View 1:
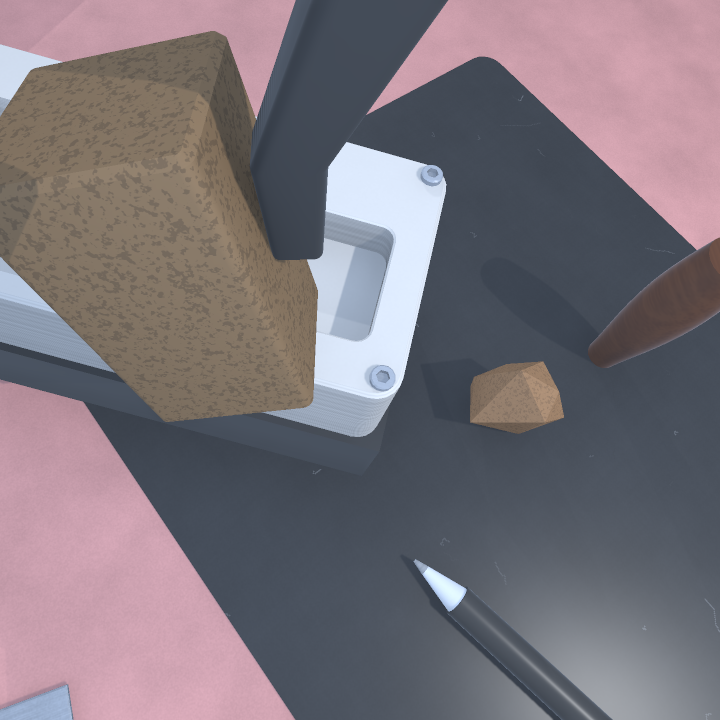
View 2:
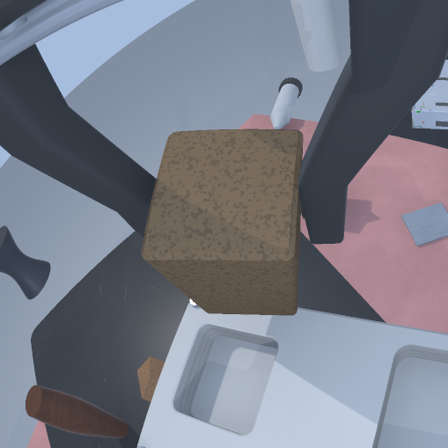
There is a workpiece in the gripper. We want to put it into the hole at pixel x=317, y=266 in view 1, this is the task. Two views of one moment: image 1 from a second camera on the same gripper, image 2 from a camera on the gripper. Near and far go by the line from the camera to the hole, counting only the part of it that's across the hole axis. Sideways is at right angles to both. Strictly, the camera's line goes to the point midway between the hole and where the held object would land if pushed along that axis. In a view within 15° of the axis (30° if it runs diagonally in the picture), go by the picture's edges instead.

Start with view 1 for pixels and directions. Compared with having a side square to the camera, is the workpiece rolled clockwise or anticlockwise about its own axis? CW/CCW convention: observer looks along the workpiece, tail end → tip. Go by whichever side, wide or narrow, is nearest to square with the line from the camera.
Clockwise
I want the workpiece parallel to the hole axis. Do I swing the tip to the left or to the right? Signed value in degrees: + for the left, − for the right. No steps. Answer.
15.9
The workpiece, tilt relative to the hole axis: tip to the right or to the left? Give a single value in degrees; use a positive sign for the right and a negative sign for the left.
15.9
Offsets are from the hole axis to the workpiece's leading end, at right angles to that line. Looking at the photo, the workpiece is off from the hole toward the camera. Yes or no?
Yes
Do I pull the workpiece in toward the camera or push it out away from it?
Push it out away from the camera, 32 mm.
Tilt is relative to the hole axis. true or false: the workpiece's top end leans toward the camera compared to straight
false
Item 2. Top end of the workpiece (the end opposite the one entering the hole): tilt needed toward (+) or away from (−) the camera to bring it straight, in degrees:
15.2°
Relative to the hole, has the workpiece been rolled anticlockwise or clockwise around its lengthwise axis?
Anticlockwise
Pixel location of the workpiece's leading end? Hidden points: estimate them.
(245, 353)
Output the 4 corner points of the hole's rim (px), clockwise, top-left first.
(272, 195), (396, 229), (367, 343), (230, 306)
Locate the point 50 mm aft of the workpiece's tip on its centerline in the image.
(126, 156)
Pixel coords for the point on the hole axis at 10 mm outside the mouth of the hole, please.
(319, 245)
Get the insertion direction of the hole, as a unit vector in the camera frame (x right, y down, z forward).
[-0.12, 0.35, 0.93]
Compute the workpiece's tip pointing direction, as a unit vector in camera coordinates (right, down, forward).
[0.18, 0.56, 0.81]
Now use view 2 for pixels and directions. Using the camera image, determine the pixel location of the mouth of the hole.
(221, 375)
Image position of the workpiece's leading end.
(253, 269)
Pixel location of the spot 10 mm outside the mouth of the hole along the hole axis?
(208, 367)
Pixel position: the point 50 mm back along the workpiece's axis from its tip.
(228, 202)
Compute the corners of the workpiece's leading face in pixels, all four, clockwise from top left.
(216, 230), (297, 231), (293, 312), (208, 310)
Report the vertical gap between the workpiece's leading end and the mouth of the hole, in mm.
17 mm
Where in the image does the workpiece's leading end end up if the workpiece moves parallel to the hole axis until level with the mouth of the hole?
(269, 292)
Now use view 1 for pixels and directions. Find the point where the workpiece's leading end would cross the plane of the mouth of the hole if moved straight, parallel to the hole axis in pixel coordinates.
(250, 378)
